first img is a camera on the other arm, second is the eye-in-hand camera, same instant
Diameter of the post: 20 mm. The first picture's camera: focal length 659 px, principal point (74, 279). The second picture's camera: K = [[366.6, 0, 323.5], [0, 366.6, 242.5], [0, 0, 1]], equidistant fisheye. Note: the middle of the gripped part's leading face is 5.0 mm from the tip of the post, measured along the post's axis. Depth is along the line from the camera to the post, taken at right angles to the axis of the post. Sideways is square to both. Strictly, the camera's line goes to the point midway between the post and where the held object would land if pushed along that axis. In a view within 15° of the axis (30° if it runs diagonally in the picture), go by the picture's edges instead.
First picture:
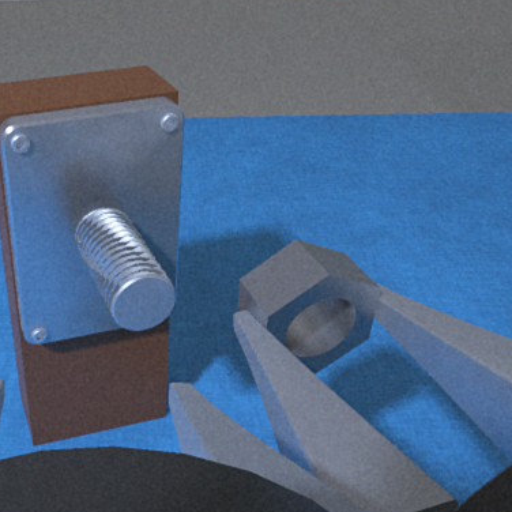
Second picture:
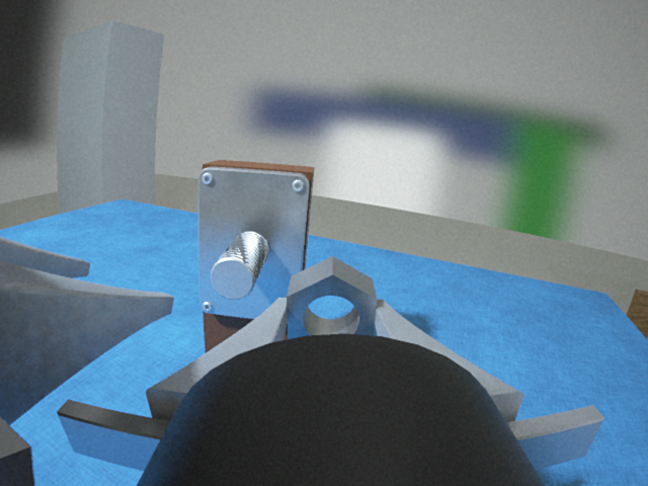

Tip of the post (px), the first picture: (144, 304)
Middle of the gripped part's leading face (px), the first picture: (289, 290)
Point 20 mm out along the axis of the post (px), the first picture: (169, 348)
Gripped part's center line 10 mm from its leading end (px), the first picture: (307, 312)
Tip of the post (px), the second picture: (231, 279)
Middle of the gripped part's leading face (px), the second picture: (331, 297)
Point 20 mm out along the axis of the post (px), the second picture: (218, 300)
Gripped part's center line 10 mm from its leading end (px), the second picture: (331, 310)
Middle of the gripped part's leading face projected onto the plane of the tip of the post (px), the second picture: (331, 292)
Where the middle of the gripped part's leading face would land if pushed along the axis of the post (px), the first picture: (280, 281)
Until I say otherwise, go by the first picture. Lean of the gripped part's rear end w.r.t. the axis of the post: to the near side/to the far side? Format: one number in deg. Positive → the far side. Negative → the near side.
2.7
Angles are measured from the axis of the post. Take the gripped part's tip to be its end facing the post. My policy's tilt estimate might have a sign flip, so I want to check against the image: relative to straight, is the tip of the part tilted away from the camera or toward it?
The tip is tilted toward the camera.
